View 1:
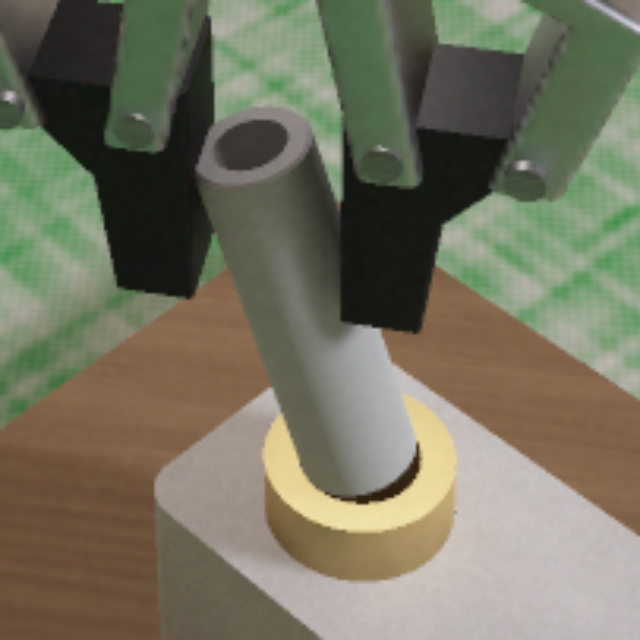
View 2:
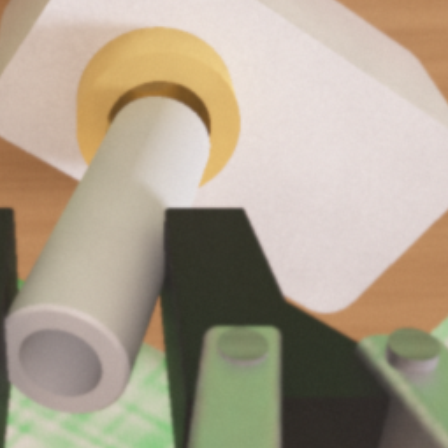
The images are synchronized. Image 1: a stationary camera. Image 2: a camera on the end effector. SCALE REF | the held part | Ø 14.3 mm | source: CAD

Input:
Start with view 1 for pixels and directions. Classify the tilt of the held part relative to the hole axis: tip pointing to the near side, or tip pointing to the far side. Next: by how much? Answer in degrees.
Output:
near side, 3°
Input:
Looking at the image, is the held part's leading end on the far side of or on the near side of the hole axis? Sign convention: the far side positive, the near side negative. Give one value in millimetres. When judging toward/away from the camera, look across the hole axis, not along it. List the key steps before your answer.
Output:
View 1: tip at (358, 451), hole at (359, 455)
View 2: tip at (159, 143), hole at (158, 129)
Let g be the gap along the axis, d the offset away from view 1's camera, and s the offset to the right in view 1
s ≈ -0.1 mm
In view 1 it looks 0.5 mm out along the axis: 0.67 g + 0.75 d = 0.5
In view 2 it looks 2.0 mm out along the axis: 0.47 g - 0.88 d - 0.01 s = 2.0
Solving: g = 2.1 mm, d = -1.2 mm
So: -1.2
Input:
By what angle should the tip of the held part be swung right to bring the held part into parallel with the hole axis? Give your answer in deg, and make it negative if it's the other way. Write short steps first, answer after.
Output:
Tip at (358, 451)
30 mm back along its center line: (293, 266)
If it were straight, that would be at (361, 270)
The difference has a component of 68.1 px left
At about 8.72 px/mm, that's 68.1 / 8.72 = 7.8 mm
Its tail end leans asin(7.8 / 30) = 15° that way, so its tip points right
So: -15
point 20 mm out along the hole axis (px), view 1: (361, 338)
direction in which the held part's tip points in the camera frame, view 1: [0.31, 0.83, 0.46]
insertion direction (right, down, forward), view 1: [0.05, 0.83, 0.55]
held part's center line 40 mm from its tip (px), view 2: (82, 313)
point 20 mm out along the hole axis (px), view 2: (167, 204)
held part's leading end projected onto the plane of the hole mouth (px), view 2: (158, 136)
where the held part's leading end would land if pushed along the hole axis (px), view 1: (358, 462)
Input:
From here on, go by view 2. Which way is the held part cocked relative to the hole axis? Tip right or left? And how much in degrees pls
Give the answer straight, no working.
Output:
right, 15°
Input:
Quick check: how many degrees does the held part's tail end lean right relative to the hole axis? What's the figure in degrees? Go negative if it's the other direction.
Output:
-15
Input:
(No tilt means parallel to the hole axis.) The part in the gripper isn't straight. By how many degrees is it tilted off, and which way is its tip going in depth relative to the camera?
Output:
3°, tip away from the camera
